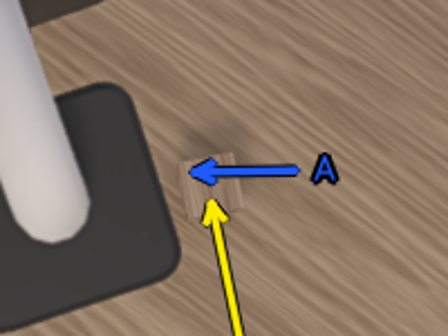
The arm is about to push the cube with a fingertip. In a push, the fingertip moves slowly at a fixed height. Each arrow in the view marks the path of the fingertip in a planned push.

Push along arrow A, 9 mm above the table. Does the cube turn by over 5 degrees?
Yes

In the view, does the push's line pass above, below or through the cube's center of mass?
Above it

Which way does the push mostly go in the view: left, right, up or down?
left

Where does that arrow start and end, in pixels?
From [295, 170] to [194, 172]
